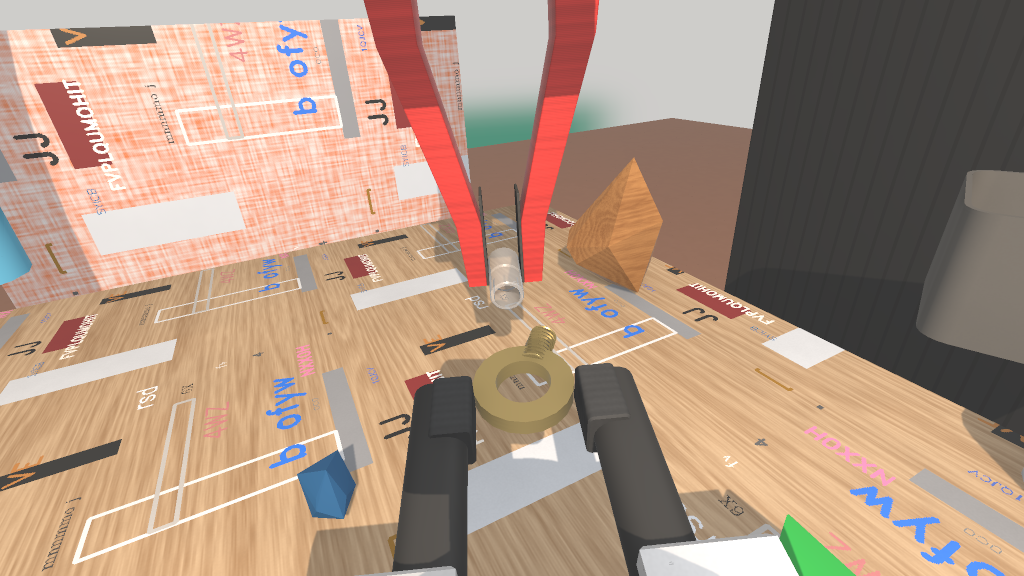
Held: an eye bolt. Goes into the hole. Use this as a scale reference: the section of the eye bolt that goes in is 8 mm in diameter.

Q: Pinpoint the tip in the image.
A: x=543, y=335
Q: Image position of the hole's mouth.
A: x=507, y=296
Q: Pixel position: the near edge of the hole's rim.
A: x=505, y=285
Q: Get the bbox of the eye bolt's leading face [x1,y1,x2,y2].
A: [531, 325, 556, 345]
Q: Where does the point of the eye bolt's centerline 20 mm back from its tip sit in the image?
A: x=524, y=384
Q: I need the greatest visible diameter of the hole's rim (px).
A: 27
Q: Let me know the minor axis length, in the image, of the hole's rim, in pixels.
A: 21
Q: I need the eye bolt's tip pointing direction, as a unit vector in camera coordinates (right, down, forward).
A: [0.30, -0.57, 0.76]
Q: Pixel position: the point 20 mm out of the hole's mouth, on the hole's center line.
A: x=511, y=336
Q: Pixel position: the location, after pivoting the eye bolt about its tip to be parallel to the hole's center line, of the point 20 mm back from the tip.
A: x=553, y=385
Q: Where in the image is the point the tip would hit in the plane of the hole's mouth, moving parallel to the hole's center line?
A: x=535, y=293
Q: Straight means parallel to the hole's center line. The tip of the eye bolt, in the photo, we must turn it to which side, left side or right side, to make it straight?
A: left
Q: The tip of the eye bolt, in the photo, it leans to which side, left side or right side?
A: right
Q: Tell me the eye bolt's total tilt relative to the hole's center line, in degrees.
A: 22
